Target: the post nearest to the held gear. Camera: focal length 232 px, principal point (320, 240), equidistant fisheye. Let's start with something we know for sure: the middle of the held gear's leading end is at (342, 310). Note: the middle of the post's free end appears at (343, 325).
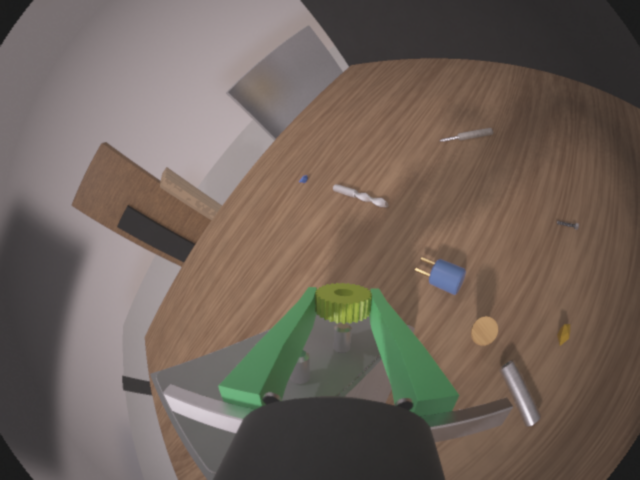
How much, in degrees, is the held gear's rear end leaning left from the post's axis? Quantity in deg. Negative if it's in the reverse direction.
-0.7
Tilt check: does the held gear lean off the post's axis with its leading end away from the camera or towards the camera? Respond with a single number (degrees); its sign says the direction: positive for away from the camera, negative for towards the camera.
0.0
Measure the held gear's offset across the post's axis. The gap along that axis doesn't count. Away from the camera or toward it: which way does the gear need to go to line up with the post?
away
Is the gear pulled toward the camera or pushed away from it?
pulled
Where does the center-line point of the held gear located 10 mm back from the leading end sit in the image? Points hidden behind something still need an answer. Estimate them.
(343, 296)
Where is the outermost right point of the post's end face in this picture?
(349, 325)
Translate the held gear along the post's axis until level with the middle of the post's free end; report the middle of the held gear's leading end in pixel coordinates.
(341, 327)
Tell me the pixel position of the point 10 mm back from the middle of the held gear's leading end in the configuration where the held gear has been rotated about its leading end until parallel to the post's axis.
(343, 296)
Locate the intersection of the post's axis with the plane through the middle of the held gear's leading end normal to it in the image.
(344, 308)
